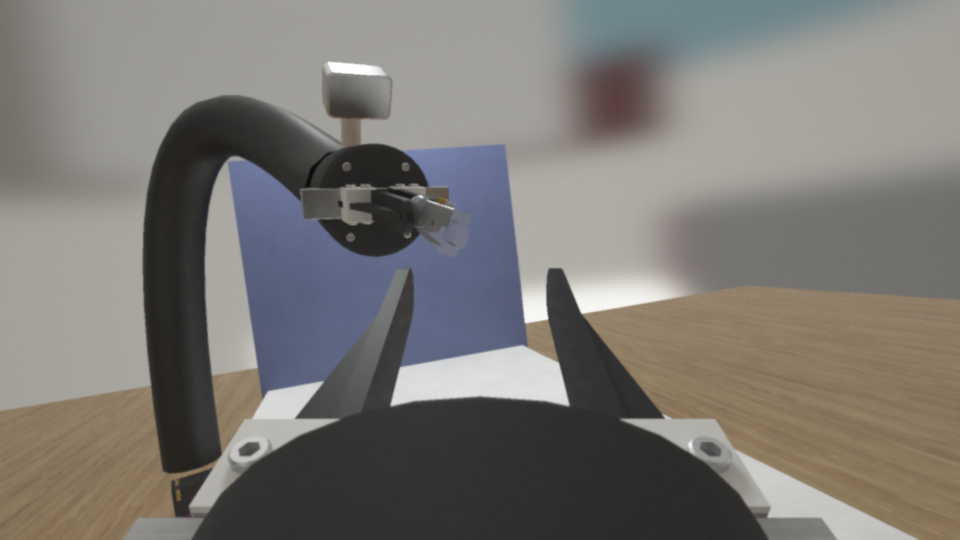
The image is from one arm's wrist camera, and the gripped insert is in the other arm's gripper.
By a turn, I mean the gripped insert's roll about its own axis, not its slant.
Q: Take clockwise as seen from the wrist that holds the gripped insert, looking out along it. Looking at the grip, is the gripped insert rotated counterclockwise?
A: Yes
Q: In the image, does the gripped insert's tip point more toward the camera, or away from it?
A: Toward
